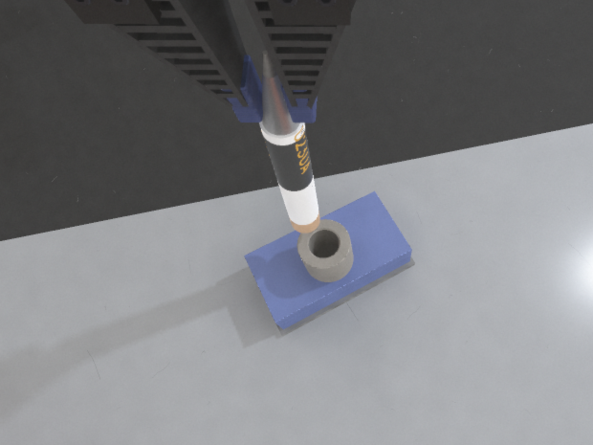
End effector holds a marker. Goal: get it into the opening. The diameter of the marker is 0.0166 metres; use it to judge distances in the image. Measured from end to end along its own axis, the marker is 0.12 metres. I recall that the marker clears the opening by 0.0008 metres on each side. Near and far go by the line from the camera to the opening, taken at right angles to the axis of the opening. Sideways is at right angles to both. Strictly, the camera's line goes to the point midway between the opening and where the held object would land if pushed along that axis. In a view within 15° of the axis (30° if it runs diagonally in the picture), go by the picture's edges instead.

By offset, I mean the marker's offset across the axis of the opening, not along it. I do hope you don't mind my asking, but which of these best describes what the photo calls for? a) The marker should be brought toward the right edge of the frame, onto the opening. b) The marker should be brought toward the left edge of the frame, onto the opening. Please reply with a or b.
a
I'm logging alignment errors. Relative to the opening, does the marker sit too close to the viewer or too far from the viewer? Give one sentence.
It sits too far from the viewer.
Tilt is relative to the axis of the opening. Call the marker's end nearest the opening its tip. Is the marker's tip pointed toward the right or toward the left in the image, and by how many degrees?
Toward the left, 4°
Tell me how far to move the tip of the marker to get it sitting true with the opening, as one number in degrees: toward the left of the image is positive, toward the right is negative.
-4°
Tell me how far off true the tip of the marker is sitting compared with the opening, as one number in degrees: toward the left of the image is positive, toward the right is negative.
4°
